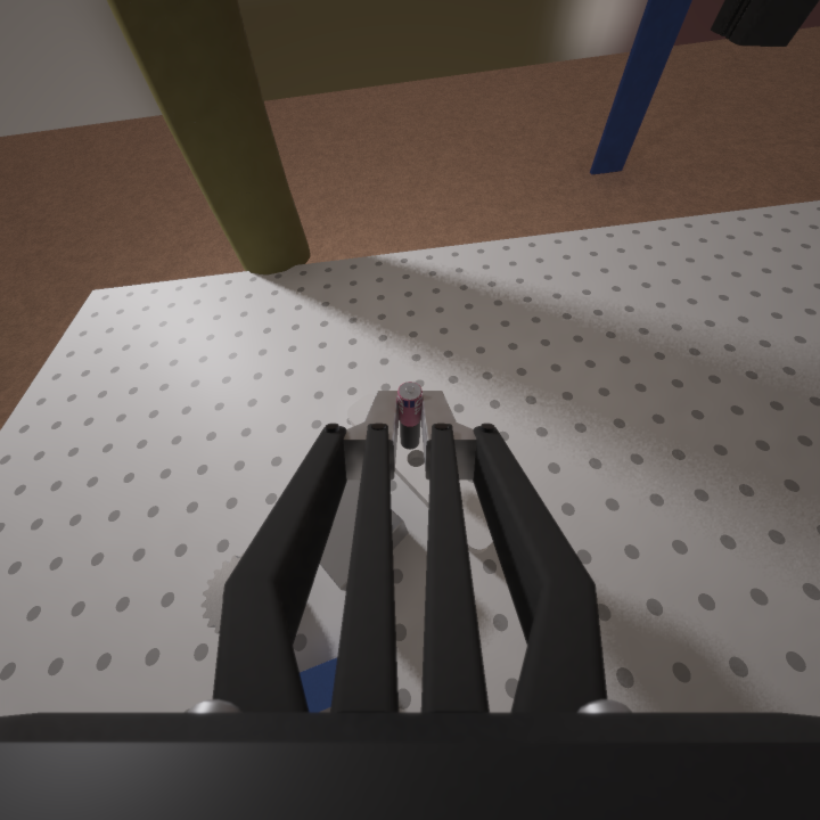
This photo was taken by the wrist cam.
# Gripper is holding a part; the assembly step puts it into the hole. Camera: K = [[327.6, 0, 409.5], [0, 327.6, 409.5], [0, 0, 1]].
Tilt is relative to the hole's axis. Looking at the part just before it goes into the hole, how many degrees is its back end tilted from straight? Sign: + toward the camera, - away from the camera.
-2°
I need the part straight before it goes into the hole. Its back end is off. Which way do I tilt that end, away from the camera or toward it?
Toward the camera.
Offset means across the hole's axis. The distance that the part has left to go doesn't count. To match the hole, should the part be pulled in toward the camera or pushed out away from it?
Pulled in
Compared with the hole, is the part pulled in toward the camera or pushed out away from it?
Pushed out
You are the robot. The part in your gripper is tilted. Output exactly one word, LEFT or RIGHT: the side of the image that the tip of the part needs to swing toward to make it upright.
RIGHT
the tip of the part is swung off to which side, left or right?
left
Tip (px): x=410, y=441
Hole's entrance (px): x=416, y=458
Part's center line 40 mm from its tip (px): x=410, y=396
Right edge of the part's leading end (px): x=419, y=440
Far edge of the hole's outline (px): x=414, y=449
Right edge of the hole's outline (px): x=425, y=456
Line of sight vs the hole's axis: 24°
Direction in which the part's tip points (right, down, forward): [0.00, 0.57, 0.82]
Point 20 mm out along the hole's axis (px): x=413, y=443
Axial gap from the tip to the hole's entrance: 20.5 mm
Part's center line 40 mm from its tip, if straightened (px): x=402, y=400
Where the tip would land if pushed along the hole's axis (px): x=412, y=456
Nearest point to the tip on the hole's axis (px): x=413, y=442
